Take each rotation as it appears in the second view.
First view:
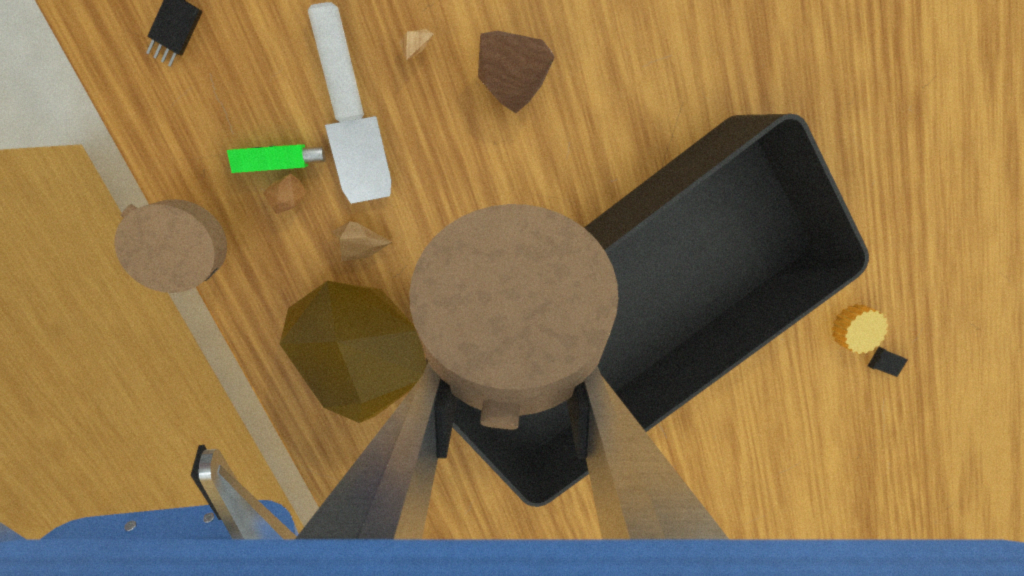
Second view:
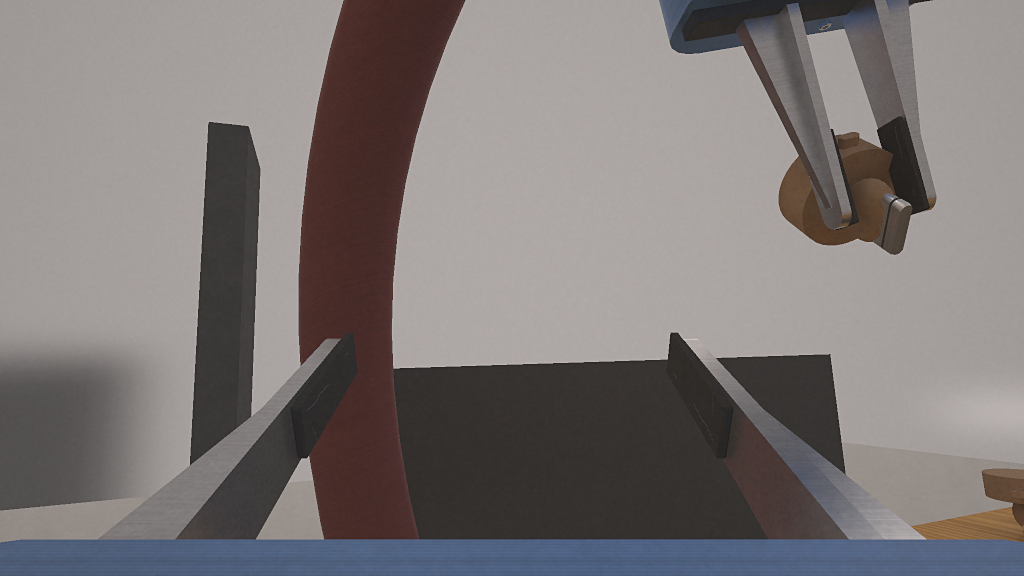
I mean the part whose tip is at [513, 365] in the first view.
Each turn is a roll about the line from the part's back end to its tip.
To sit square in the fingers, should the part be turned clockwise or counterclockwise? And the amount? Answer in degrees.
clockwise, 7 degrees
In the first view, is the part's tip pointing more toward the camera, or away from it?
away
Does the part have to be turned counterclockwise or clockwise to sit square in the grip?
clockwise
